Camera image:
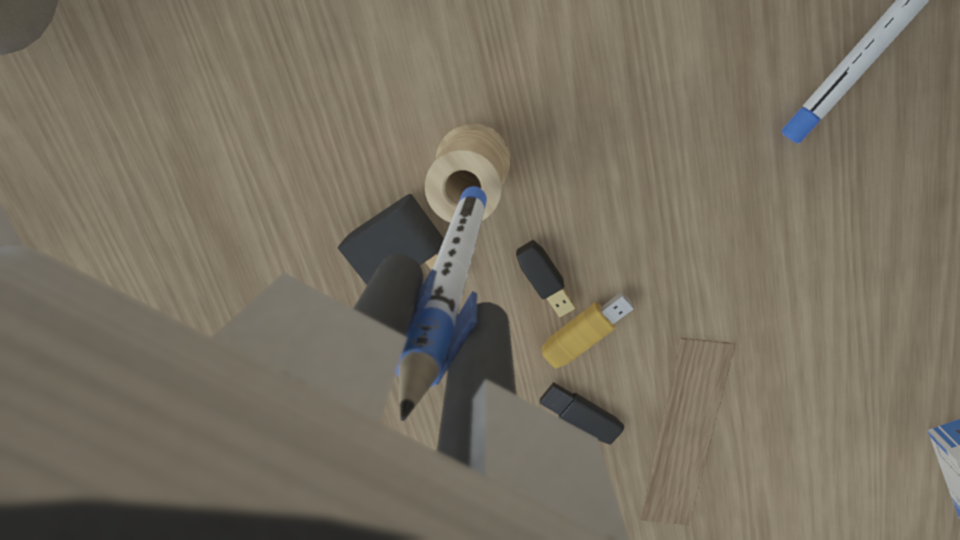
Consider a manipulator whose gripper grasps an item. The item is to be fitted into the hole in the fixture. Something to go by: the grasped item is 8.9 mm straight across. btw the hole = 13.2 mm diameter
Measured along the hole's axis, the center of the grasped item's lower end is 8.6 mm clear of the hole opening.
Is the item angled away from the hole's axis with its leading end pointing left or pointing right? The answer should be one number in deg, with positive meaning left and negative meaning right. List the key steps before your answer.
Leading end at (474, 198)
50 mm back along its center line: (456, 254)
If it were straight, that would be at (459, 249)
The difference has a component of 1.4 px left
At about 3.71 px/mm, that's 1.4 / 3.71 = 0.4 mm
Its back end leans asin(0.4 / 50) = 0° that way
Final answer: 0
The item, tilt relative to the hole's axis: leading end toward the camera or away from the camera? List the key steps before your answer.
Leading end at (474, 198)
50 mm back along its center line: (456, 254)
If it were straight, that would be at (459, 249)
The difference has a component of 6.4 px away from the camera
At about 3.44 px/mm, that's 6.4 / 3.44 = 1.9 mm
Its back end leans asin(1.9 / 50) = 2° that way, so its leading end points toward the camera
Final answer: Toward
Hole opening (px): (462, 188)
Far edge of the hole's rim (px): (457, 205)
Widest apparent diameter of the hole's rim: 37 px
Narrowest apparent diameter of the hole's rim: 35 px
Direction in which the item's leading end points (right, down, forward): [0.08, -0.40, 0.91]
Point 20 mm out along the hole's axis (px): (456, 204)
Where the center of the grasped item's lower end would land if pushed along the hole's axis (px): (476, 191)
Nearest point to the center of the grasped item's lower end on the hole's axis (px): (460, 195)
